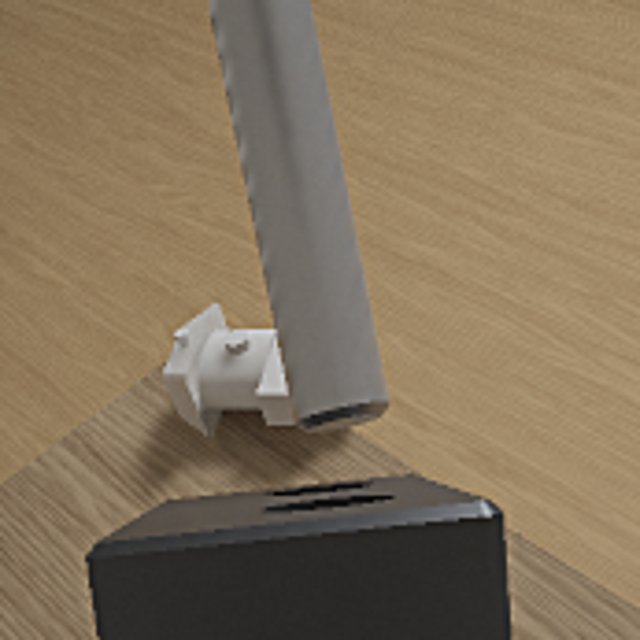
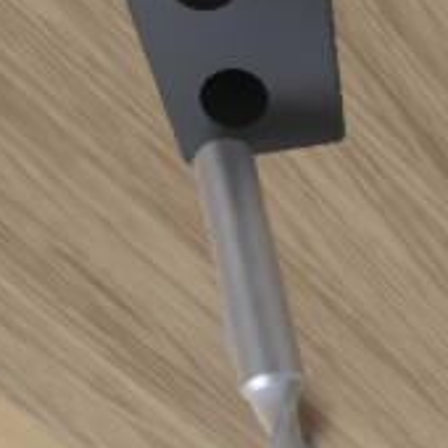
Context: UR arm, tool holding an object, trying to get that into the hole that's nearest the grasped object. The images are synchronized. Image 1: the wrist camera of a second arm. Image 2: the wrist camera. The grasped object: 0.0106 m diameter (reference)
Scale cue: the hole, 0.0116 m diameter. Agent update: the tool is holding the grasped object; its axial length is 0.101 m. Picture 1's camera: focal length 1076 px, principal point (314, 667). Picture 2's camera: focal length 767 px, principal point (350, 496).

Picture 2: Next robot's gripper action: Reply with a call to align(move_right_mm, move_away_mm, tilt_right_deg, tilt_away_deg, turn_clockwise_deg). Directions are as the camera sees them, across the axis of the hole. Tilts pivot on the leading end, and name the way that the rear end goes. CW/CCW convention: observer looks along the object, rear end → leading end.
align(2.6, -6.0, -7, -6, 0)

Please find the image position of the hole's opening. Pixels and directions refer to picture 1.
(319, 489)

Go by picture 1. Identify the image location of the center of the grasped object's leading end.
(344, 423)

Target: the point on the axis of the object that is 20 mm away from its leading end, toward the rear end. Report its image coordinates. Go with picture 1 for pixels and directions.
(306, 235)

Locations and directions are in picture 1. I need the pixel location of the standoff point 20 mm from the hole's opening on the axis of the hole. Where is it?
(298, 288)

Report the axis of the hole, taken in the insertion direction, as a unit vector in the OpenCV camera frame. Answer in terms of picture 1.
[0.10, 0.97, 0.22]

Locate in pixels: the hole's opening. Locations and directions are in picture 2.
(234, 99)

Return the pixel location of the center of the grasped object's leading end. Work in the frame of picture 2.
(223, 156)

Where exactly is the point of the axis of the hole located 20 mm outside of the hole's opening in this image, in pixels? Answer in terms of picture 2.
(242, 189)

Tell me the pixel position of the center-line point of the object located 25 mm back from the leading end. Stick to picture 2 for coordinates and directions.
(250, 281)

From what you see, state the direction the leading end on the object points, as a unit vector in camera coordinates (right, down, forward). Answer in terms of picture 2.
[-0.23, -0.94, 0.26]

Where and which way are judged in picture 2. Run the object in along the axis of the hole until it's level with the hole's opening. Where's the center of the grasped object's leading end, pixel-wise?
(221, 129)

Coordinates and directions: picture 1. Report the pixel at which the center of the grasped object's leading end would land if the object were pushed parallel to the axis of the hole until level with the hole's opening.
(350, 483)
